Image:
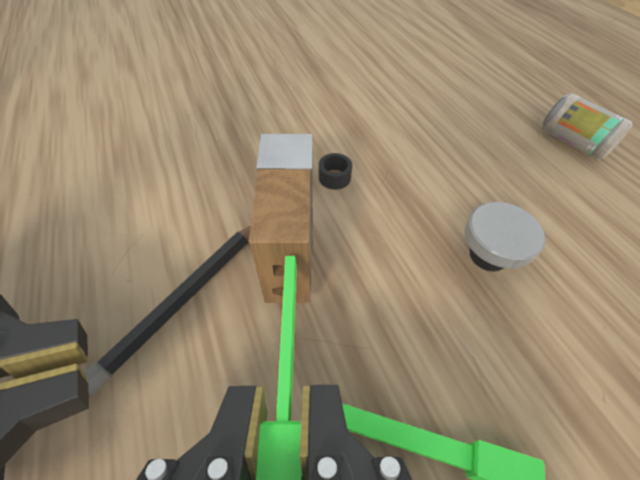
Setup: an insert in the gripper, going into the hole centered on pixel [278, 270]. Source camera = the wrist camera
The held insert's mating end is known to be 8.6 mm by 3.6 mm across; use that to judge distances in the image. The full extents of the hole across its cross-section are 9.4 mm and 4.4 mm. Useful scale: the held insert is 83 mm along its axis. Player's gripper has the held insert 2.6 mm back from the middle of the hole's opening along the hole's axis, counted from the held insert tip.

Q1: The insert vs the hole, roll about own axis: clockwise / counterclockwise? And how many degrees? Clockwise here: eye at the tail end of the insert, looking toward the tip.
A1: Counterclockwise, 2°
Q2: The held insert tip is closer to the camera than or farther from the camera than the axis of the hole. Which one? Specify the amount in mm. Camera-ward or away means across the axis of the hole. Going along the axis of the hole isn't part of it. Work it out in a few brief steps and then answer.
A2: Tip at [291, 260], hole at [278, 270]
Gap along the axis ≈ 2.6 mm
Pushed straight in, it lands at [291, 255]
Its miss has a component of 16.3 px closer to the camera
Scale that way ≈ 1.28 px/mm
Offset = 16.3 / 1.28 = 12.7 mm
Answer: Closer, 12.7 mm
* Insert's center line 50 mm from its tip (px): [284, 398]
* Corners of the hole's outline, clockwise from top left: [271, 264], [282, 264], [284, 276], [274, 276]
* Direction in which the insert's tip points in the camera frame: [-0.01, -0.82, 0.57]
